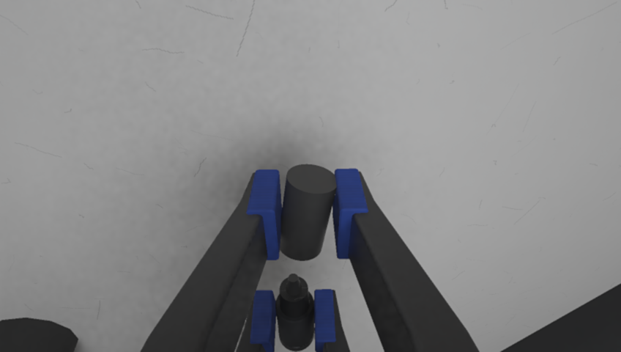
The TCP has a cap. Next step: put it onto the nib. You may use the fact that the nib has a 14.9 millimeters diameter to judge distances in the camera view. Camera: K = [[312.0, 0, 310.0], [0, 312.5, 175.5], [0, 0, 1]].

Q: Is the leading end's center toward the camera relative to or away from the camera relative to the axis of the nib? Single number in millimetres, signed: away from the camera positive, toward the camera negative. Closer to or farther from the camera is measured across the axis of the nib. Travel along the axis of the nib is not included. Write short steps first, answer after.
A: Leading end at [299, 243], nib at [293, 277]
Gap along the axis ≈ 26.0 mm
Pushed straight on, it lands at [301, 282]
Its miss has a component of 5.0 px toward the camera
Scale that way ≈ 1.97 px/mm
Offset = 5.0 / 1.97 = 2.5 mm
Final answer: -2.5
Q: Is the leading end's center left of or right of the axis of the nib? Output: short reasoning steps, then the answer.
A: Leading end at [299, 243], nib at [293, 277]
Gap along the axis ≈ 26.0 mm
Pushed straight on, it lands at [301, 282]
Its miss has a component of 7.9 px right
Scale that way ≈ 2.25 px/mm
Offset = 7.9 / 2.25 = 3.5 mm
Final answer: Right
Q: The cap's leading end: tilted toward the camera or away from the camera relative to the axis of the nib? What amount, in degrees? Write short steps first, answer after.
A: Leading end at [299, 243]
30 mm back along its center line: [311, 181]
If it were straight, that would be at [297, 185]
The difference has a component of 4.4 px away from the camera
At about 1.91 px/mm, that's 4.4 / 1.91 = 2.3 mm
Its tail end leans asin(2.3 / 30) = 4° that way, so its leading end points toward the camera
Final answer: 4° toward
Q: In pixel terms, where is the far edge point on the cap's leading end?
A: [298, 228]
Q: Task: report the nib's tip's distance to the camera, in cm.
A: 14.8 cm
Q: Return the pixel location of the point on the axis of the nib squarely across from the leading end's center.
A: [290, 239]
